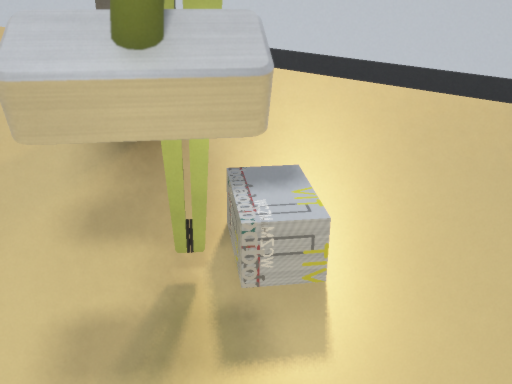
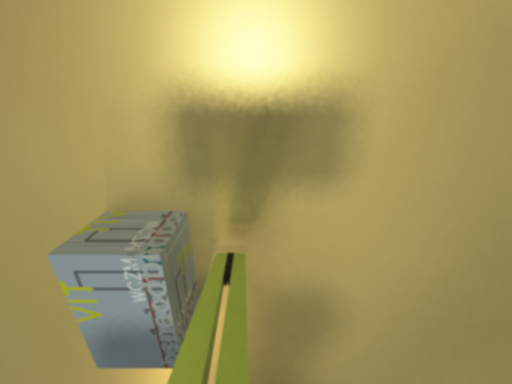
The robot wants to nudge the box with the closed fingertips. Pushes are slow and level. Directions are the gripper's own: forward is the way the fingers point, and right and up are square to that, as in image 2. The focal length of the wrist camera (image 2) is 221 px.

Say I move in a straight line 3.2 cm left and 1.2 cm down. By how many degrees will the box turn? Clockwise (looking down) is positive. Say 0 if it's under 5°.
0

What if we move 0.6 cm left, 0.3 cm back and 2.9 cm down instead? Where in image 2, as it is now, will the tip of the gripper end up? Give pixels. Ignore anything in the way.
(219, 305)

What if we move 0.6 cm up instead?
(231, 246)

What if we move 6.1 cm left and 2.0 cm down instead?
(116, 284)

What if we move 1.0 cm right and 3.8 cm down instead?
(249, 312)
